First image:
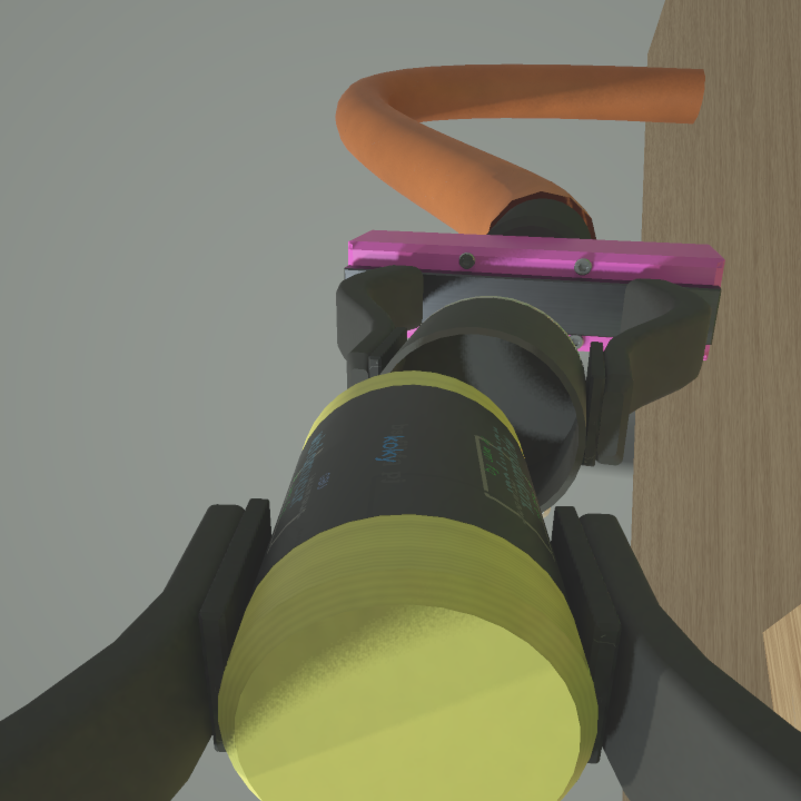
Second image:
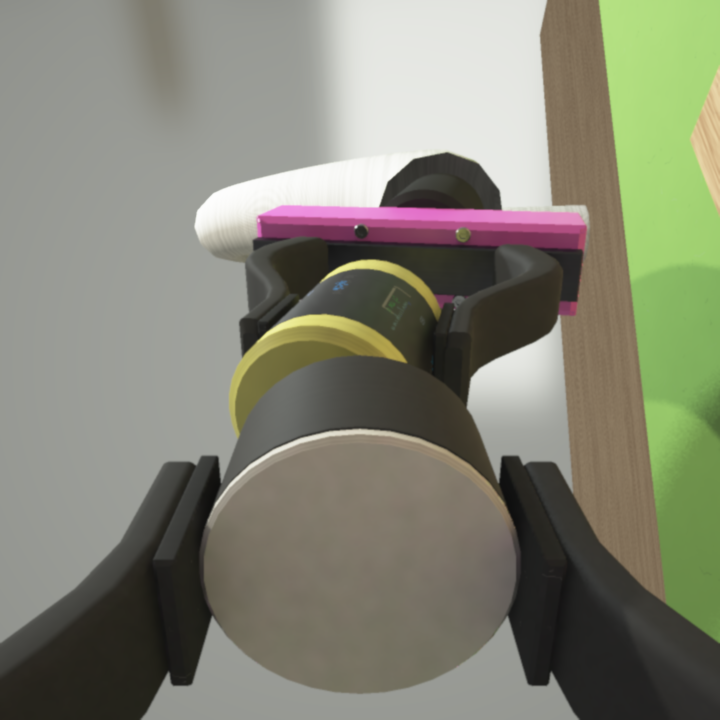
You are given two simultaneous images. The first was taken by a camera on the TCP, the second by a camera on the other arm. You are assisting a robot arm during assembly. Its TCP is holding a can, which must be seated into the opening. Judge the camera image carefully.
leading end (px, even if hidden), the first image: x=412, y=469
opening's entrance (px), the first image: x=472, y=433
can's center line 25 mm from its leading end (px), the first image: x=410, y=563
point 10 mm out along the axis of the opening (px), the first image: x=463, y=458
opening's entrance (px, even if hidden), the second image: x=360, y=471
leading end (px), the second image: x=317, y=422
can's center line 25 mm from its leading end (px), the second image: x=350, y=368
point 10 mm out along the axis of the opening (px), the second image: x=360, y=439
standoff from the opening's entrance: 14 mm
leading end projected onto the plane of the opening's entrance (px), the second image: x=311, y=466
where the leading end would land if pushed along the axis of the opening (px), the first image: x=430, y=433

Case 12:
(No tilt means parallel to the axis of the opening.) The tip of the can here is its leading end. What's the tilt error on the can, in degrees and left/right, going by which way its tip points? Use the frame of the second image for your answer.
12° left

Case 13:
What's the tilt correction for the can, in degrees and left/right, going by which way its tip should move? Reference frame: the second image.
12° right

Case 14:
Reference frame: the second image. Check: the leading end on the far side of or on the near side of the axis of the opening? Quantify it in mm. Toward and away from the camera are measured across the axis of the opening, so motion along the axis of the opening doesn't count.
0 mm

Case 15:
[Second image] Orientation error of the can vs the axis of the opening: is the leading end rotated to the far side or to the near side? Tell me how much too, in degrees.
1 degree to the far side
